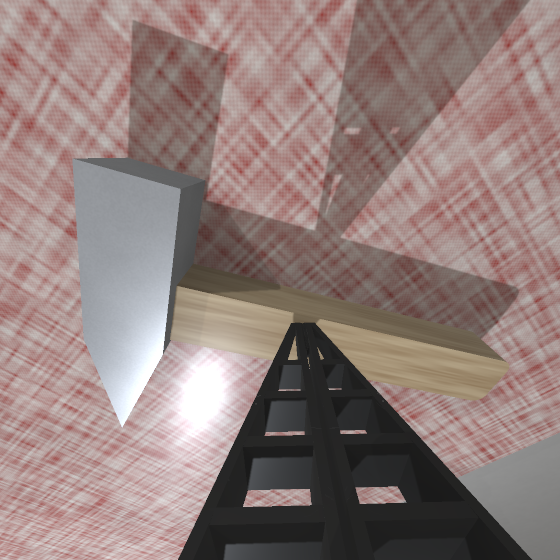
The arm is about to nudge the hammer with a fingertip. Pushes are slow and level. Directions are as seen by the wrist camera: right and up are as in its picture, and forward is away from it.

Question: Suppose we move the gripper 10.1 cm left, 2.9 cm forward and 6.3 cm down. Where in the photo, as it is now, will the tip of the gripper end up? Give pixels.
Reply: (96, 442)

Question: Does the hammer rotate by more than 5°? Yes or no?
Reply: No

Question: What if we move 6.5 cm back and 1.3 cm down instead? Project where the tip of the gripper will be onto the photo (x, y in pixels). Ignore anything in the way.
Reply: (345, 515)

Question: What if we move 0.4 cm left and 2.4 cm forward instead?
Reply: (289, 318)

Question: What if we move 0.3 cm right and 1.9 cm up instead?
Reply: (309, 278)
